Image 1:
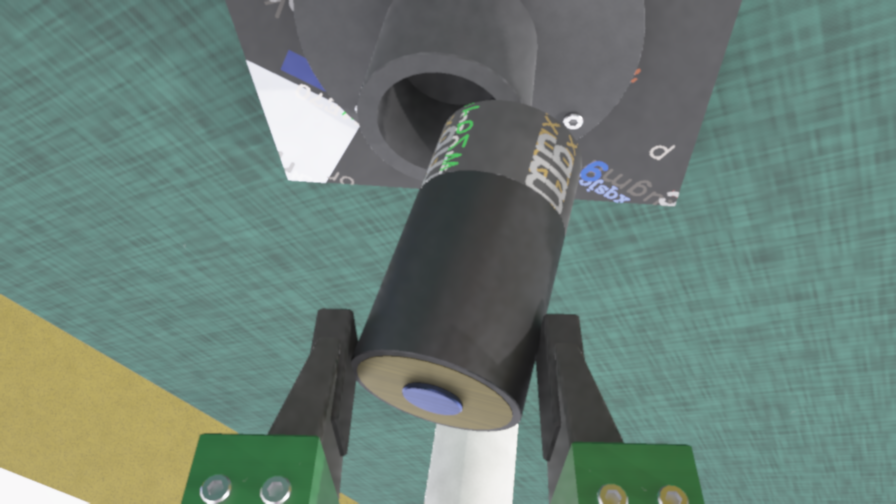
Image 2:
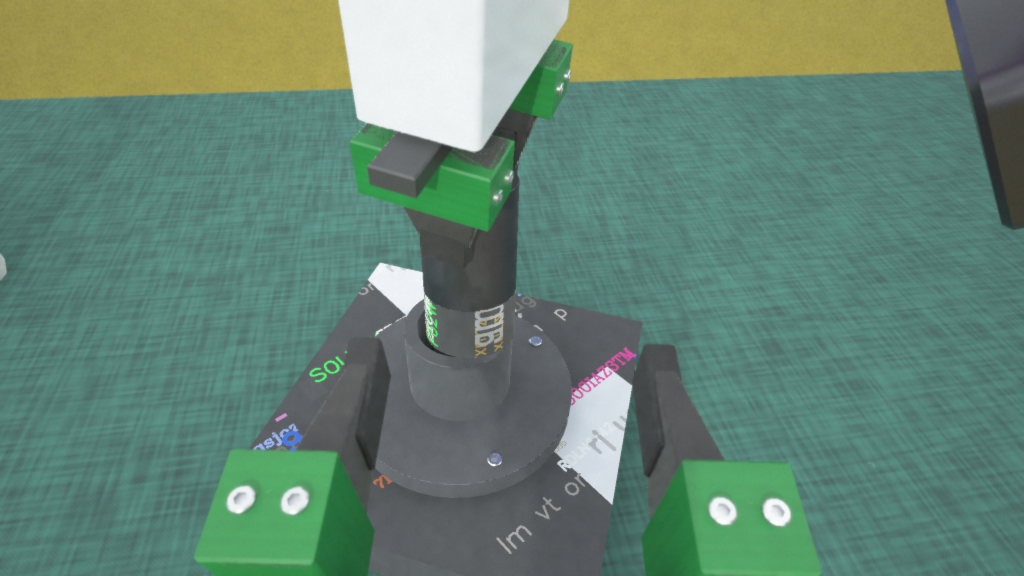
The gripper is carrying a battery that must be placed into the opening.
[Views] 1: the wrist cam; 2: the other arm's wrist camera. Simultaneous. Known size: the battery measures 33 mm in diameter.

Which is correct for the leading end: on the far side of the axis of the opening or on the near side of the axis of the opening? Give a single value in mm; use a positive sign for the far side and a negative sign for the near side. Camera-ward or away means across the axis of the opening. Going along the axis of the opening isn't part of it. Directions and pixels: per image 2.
-22.8
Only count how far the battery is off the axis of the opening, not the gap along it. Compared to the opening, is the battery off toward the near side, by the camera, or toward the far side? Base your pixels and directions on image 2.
Toward the near side, 22.8 mm.
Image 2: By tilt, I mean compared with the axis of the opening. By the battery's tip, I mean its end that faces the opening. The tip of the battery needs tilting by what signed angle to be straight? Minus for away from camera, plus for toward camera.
-9.3°
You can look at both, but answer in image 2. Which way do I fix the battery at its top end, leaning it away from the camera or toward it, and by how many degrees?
Toward the camera, 9.3°
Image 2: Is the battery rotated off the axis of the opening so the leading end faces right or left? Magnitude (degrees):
right, 0.6°
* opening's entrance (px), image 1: (441, 126)
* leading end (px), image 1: (510, 152)
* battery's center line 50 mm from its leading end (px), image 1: (450, 343)
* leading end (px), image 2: (470, 330)
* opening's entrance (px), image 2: (458, 325)
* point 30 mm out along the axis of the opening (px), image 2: (457, 272)
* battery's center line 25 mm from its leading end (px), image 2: (469, 273)
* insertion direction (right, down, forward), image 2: [-0.05, 0.74, 0.67]
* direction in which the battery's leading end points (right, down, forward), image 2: [-0.02, 0.84, 0.55]
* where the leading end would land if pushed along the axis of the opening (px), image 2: (470, 366)
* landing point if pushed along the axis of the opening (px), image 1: (517, 94)
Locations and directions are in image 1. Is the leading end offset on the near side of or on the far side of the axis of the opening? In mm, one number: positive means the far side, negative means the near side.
-14.8
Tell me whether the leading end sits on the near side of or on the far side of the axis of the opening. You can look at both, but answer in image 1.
near side
